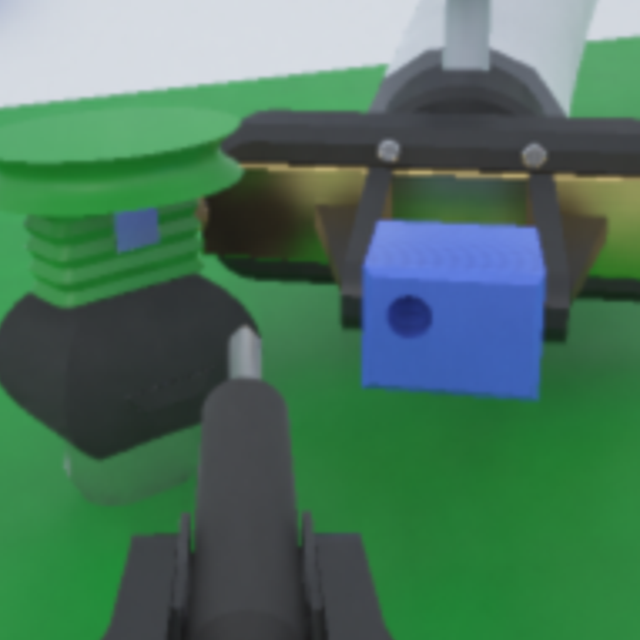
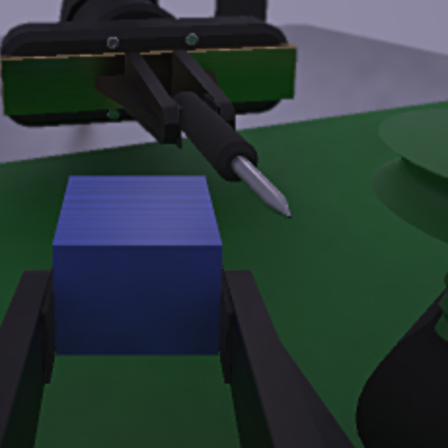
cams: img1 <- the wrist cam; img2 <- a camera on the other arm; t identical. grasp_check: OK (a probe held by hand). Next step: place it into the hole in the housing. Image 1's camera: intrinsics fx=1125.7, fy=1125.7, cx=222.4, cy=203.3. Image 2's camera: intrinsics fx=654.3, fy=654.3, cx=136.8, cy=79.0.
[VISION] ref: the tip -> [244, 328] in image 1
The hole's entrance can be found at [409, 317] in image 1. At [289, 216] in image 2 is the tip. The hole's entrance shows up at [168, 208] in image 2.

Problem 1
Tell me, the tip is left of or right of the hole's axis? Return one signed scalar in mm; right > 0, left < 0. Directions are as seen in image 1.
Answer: -25
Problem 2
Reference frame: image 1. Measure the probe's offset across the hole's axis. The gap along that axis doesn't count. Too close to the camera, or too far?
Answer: Too far.
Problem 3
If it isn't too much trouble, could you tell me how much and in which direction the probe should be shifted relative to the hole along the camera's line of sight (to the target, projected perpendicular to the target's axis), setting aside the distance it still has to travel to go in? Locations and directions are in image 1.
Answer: 12 mm toward the camera
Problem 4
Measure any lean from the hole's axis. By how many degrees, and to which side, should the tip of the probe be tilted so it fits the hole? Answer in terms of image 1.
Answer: 11° to the right
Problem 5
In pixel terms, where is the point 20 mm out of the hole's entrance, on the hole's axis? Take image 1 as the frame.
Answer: [401, 361]
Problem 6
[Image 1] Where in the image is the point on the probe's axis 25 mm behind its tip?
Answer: [245, 389]
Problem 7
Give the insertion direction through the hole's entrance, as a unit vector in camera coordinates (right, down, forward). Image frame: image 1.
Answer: [0.21, -0.24, 0.95]
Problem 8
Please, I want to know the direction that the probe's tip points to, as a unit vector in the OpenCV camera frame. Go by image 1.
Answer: [0.02, -0.25, 0.97]
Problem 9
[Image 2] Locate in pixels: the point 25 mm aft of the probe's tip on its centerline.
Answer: [249, 174]
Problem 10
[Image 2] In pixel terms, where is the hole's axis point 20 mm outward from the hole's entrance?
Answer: [164, 172]
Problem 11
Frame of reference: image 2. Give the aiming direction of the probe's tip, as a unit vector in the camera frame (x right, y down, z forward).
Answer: [0.20, 0.24, -0.95]
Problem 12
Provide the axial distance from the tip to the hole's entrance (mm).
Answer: 2 mm
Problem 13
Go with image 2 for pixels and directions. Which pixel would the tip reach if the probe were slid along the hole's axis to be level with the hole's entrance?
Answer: [291, 221]
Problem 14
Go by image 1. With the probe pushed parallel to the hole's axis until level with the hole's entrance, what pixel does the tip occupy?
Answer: [247, 324]
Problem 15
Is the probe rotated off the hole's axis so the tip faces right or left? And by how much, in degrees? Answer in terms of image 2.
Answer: right, 11 degrees
